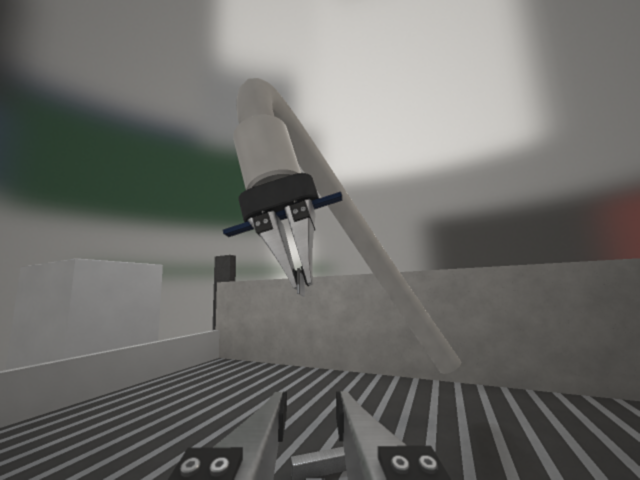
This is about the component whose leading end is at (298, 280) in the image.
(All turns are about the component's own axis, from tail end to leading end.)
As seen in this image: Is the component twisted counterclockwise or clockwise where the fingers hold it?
clockwise
